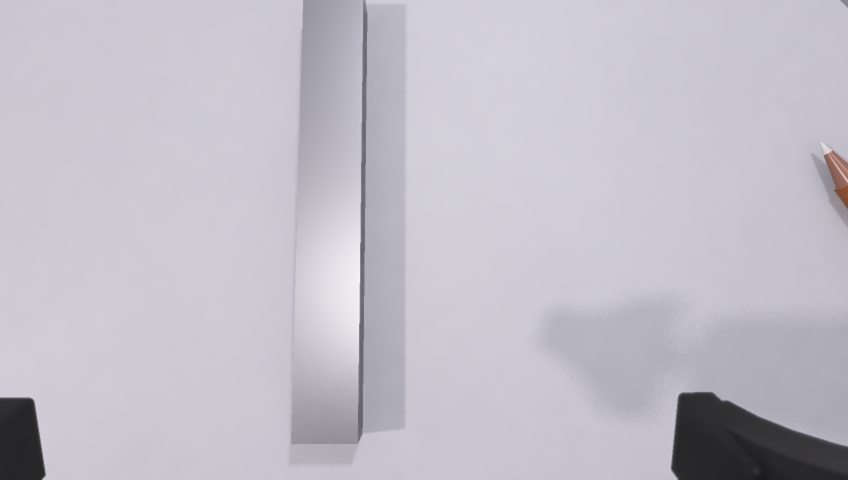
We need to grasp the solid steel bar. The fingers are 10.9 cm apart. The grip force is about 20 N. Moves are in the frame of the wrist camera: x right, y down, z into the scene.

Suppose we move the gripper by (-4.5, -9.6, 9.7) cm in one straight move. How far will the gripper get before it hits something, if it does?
All the way
